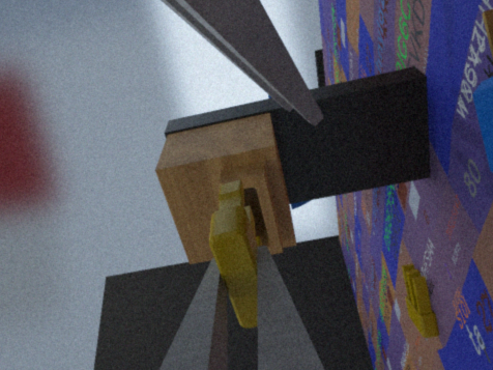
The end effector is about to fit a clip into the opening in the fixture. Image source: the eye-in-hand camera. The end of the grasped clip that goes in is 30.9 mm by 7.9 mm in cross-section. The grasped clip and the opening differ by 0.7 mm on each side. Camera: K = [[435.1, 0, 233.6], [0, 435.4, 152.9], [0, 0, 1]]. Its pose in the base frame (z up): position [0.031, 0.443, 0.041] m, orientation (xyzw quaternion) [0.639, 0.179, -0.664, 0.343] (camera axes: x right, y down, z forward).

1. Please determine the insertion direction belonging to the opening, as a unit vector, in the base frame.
[-0.96, -0.28, 0.00]
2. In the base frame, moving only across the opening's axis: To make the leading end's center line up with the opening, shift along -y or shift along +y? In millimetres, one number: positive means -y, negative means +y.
+18.4
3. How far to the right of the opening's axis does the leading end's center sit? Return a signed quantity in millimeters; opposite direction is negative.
-4.4
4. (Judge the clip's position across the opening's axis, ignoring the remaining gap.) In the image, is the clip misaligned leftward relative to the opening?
Yes
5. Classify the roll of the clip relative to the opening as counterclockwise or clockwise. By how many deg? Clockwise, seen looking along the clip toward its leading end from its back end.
Counterclockwise, 3.3 degrees
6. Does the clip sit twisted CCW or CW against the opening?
It sits twisted 3.3° CCW.
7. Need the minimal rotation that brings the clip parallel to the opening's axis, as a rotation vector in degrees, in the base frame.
[0, -1, -4]
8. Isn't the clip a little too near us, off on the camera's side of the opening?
Yes
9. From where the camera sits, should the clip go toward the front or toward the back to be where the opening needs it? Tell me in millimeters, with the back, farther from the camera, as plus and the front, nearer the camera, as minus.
+18.7 mm
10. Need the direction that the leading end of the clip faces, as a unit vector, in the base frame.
[-0.94, -0.35, 0.03]
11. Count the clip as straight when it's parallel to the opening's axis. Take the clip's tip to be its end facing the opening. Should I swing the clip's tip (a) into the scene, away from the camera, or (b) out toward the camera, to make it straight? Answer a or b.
b
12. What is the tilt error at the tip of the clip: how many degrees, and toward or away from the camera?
4.2° away from the camera
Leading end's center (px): [241, 214]
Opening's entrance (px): [252, 219]
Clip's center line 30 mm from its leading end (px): [242, 265]
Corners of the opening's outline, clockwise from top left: [233, 190], [255, 186], [270, 246], [250, 250]
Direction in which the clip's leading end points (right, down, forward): [0.01, -0.39, 0.92]
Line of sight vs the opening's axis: 35.9 degrees
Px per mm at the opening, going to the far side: 1.9
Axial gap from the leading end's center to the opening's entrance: 22.6 mm
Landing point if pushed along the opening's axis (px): [241, 182]
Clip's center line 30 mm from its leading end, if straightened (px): [241, 271]
